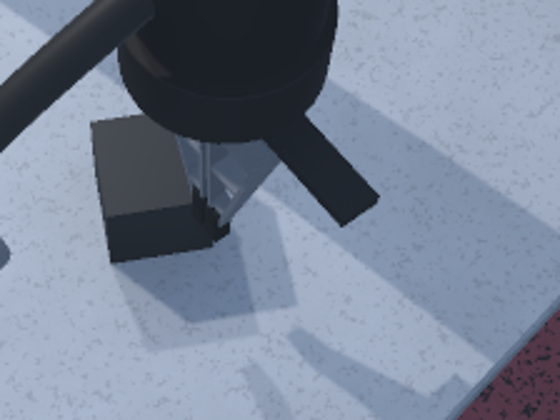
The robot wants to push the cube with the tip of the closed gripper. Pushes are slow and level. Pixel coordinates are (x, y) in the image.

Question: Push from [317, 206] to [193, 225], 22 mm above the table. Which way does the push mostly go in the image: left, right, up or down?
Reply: left

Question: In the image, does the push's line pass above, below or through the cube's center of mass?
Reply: Below it

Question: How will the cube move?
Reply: It slides, and turns clockwise by about 20° (seen from above).
